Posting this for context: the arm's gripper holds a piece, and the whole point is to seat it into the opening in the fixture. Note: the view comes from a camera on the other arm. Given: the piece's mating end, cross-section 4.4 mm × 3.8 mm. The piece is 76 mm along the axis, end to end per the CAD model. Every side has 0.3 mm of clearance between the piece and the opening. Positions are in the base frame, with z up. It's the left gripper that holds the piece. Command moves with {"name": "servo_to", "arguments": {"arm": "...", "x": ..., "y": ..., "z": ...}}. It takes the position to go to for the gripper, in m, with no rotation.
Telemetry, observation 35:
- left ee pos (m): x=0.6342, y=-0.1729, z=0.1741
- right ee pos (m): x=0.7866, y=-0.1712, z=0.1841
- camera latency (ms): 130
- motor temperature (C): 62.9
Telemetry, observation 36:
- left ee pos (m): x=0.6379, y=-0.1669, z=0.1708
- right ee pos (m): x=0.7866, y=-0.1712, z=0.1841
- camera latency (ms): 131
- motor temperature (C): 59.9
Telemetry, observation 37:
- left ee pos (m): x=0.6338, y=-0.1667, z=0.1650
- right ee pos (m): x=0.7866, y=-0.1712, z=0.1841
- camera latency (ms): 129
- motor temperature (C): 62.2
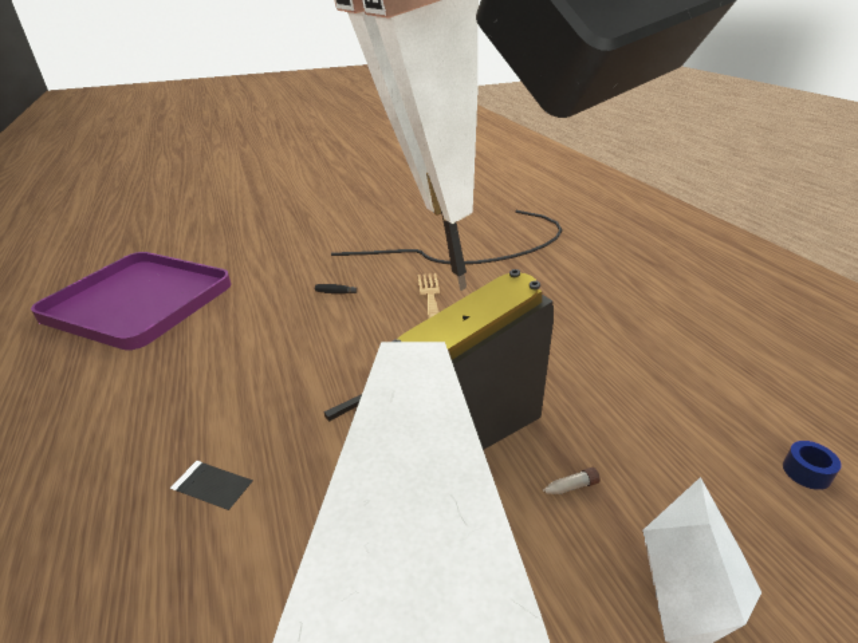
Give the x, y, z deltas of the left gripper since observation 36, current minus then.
x=-0.0041, y=0.0002, z=-0.0058
